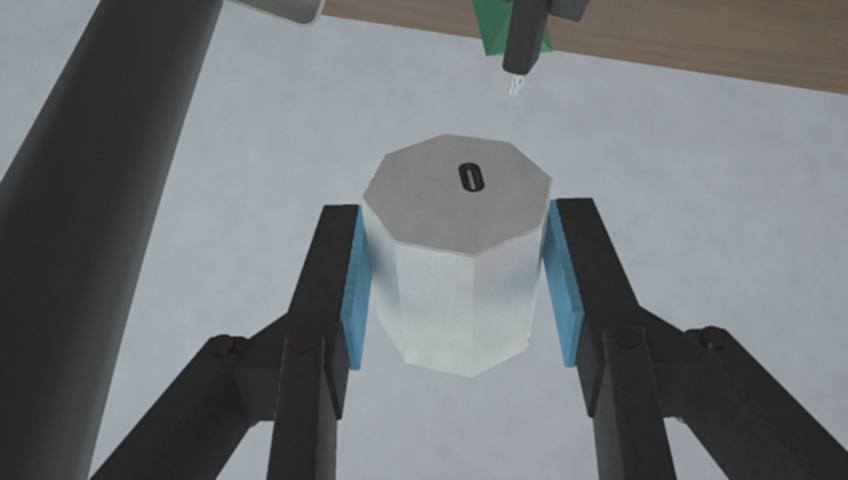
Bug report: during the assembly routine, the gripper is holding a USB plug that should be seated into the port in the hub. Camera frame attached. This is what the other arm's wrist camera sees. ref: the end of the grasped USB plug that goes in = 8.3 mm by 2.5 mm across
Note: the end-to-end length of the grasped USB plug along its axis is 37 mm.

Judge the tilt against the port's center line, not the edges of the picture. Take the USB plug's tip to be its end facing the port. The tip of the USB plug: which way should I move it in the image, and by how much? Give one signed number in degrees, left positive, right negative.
-6°
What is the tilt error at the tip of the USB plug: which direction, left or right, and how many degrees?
Left, 6°
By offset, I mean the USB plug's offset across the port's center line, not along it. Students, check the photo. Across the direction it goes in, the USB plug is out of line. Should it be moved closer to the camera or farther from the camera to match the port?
Closer
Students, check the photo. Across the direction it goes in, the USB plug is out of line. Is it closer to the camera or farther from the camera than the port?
Farther
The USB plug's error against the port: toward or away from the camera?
Away
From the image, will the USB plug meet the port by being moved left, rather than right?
Yes
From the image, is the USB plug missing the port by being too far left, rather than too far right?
No
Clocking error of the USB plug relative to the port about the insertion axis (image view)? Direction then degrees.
CW 31 deg
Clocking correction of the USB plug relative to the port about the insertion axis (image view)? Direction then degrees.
CCW 31 deg
